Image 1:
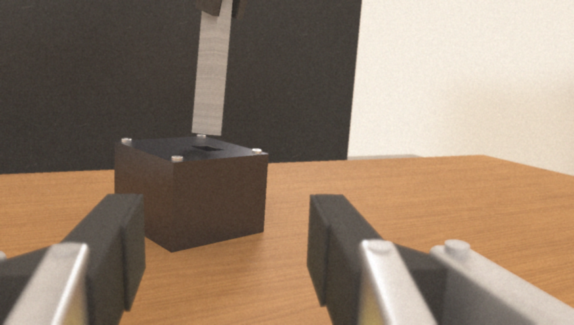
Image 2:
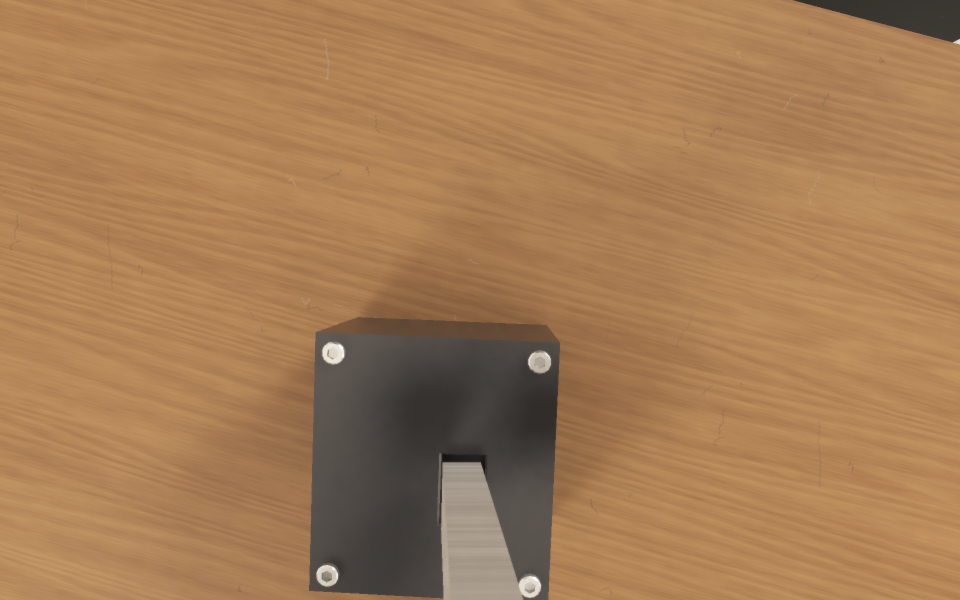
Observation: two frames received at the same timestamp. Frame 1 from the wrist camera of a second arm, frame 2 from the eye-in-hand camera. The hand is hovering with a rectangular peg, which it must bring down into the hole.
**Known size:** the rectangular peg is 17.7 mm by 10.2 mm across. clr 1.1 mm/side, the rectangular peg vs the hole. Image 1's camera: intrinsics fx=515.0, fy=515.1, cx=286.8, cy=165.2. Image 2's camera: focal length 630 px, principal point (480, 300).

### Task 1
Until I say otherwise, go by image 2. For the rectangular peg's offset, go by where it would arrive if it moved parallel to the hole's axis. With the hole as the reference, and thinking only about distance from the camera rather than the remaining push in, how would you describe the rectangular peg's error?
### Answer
Closer to the camera than the target

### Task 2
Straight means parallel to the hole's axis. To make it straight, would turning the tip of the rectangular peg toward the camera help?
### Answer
Yes

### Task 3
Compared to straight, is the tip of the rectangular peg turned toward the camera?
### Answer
No

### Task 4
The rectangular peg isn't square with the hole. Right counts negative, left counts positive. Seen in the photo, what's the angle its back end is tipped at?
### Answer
-5.4°
